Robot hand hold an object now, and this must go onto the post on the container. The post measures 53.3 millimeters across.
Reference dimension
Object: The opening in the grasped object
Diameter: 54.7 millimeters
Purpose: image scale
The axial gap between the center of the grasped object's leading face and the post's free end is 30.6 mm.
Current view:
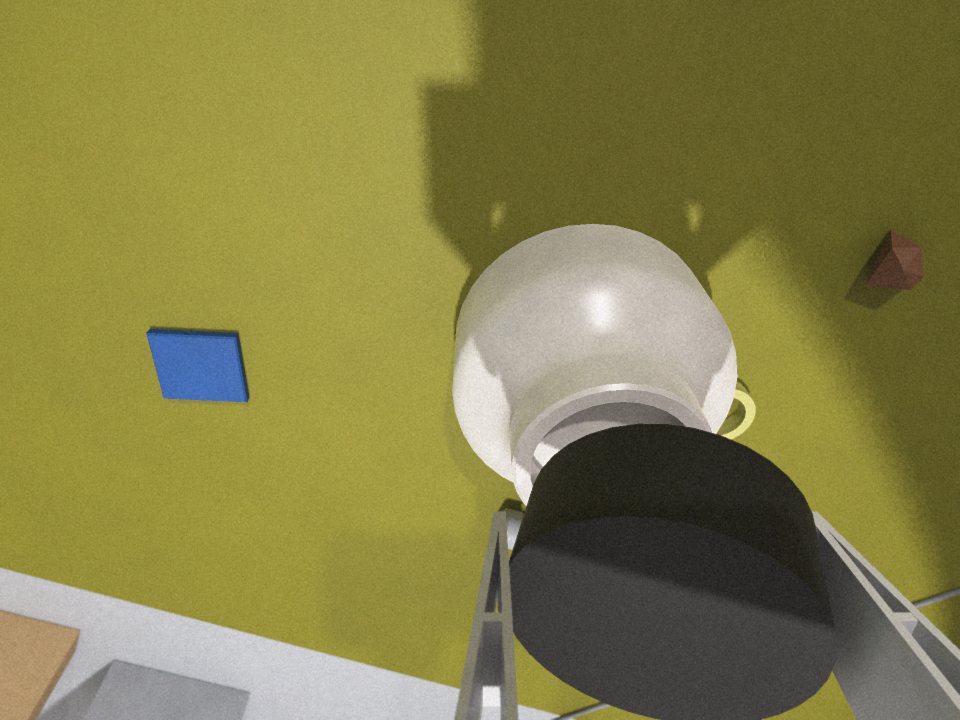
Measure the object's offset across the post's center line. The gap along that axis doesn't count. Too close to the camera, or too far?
Too close.
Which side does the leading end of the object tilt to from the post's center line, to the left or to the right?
Right
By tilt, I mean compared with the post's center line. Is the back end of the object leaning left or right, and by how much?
Left, 16.3°
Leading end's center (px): [663, 530]
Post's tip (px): [613, 469]
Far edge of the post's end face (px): [632, 532]
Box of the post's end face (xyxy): [516, 389, 711, 535]
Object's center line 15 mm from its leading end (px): [658, 589]
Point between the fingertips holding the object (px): [649, 544]
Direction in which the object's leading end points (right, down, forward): [0.29, -0.54, 0.79]
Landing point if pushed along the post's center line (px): [632, 437]
